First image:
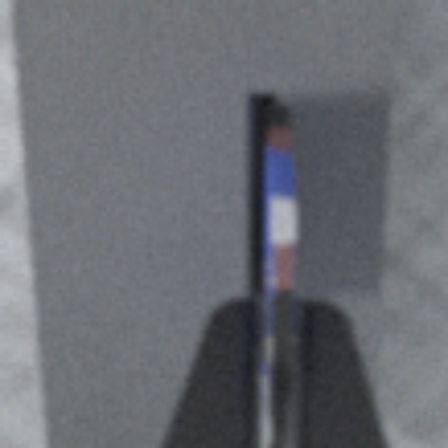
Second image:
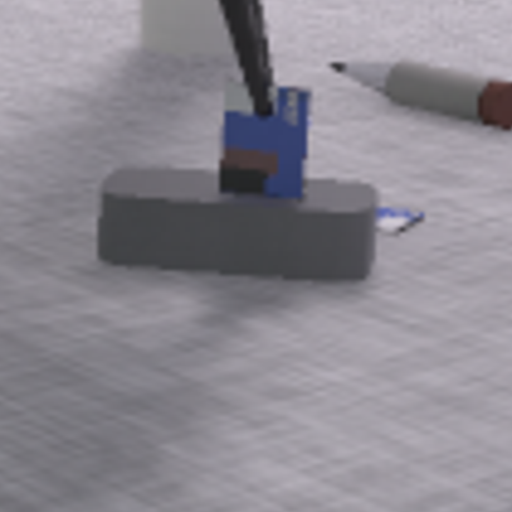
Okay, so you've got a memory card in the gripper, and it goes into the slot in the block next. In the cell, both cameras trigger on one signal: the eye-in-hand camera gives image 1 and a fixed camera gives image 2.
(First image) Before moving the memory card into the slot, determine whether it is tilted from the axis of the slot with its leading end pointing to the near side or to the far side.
Far side

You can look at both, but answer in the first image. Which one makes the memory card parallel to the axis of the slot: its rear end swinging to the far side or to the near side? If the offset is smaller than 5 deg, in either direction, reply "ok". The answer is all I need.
ok
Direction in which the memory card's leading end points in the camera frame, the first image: [-0.08, -0.45, 0.89]
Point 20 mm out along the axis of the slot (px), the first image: (261,295)
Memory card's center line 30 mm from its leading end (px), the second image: (268,92)
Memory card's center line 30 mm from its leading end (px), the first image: (279,349)
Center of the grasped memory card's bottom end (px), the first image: (276,206)
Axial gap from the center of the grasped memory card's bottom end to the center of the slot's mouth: 0.6 mm
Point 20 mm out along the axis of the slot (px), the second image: (265,127)
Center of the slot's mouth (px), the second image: (262,195)
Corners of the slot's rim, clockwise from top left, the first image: (252,95), (276,96), (275,298), (252,298)
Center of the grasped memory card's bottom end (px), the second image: (260,194)

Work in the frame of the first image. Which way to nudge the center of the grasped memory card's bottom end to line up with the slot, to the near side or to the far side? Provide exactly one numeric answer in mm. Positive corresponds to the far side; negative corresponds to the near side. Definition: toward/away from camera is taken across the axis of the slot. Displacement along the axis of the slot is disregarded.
-0.4
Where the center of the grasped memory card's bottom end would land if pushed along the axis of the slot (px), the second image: (260,196)
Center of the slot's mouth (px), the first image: (264,200)
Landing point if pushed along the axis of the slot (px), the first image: (276,204)

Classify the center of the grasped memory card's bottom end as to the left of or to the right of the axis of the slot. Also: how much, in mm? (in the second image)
Left, 0.6 mm

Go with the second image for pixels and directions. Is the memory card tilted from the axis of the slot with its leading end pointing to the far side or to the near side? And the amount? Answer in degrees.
Far side, 1.2 deg

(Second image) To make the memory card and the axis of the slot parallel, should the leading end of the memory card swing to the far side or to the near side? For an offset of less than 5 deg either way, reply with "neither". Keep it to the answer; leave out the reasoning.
neither
